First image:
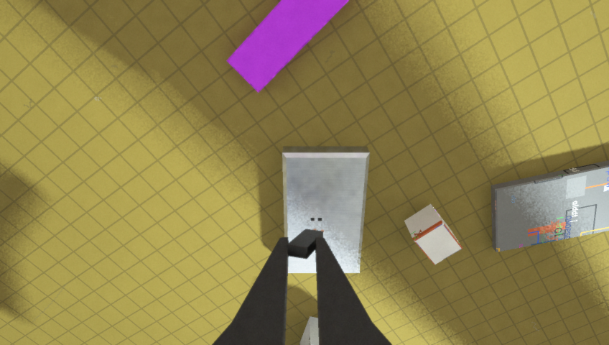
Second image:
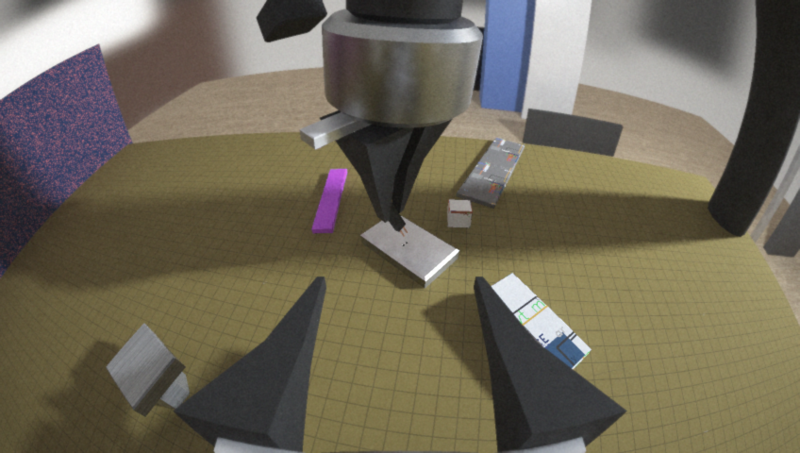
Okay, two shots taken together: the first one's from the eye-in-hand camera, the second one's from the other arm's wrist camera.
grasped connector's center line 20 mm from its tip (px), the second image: (392,215)
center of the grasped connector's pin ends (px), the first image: (319,230)
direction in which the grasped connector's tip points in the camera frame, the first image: [0.31, -0.12, 0.94]
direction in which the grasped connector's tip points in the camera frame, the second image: [0.45, 0.65, 0.61]
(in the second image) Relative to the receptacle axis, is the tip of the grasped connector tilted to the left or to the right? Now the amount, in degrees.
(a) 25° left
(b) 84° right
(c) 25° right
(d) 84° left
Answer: c
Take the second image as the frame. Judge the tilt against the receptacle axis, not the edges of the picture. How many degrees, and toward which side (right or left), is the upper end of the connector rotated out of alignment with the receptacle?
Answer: 25° to the left
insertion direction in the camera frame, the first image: [0.00, -0.44, 0.90]
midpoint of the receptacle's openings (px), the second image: (404,243)
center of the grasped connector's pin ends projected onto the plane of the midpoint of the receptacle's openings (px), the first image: (318,219)
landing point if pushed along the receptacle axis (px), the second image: (405,243)
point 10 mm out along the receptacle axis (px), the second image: (404,234)
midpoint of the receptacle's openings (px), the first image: (316,219)
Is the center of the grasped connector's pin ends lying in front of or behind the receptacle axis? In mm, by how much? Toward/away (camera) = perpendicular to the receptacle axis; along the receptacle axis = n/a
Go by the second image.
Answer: behind, 0.7 mm
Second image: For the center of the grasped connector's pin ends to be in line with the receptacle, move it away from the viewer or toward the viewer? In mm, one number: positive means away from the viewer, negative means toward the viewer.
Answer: -0.7
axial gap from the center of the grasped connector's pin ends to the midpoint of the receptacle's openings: 9.0 mm
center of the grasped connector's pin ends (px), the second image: (405,234)
